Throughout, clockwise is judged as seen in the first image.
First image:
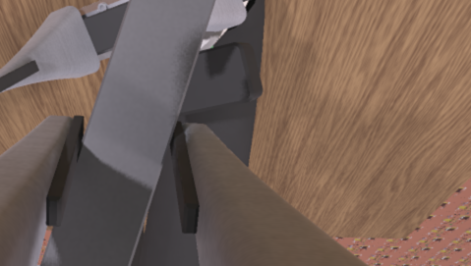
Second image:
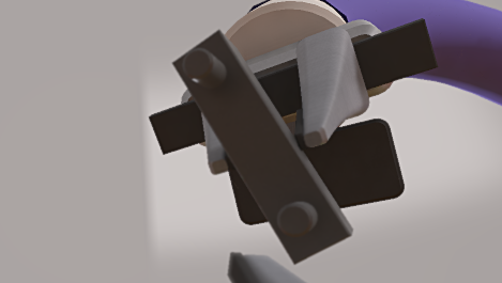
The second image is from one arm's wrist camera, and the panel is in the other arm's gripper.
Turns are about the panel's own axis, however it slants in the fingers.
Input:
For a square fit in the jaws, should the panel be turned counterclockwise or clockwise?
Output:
counterclockwise
